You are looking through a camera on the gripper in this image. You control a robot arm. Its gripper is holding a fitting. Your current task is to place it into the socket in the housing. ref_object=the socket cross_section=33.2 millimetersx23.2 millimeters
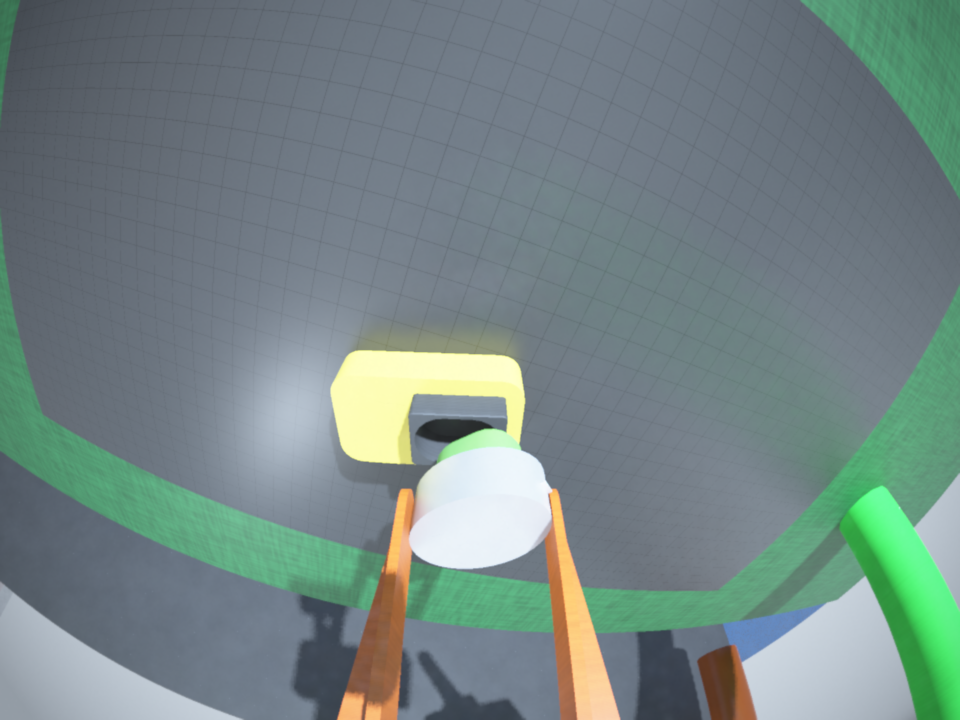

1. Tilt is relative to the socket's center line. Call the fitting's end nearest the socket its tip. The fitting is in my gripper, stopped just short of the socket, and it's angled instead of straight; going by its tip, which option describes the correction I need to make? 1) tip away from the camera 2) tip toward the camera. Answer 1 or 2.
2

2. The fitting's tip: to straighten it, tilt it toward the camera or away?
Toward, by 3°.

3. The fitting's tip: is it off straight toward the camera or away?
Away, by 3°.

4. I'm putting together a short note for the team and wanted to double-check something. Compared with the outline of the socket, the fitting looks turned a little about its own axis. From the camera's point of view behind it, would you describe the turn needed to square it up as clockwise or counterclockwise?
Clockwise

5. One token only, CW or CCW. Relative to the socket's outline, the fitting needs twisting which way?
CW

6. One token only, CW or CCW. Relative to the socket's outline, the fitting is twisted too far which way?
CCW

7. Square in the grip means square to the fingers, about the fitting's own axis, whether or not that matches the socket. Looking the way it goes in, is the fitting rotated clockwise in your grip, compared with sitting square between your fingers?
No

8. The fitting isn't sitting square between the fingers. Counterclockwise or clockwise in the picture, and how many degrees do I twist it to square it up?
Clockwise, 29°

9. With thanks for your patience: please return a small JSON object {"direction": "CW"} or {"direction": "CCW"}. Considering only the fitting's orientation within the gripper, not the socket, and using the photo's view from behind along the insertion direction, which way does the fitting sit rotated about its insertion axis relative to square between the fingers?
{"direction": "CCW"}

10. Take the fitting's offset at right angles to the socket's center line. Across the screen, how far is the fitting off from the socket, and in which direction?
8.1 mm to the right
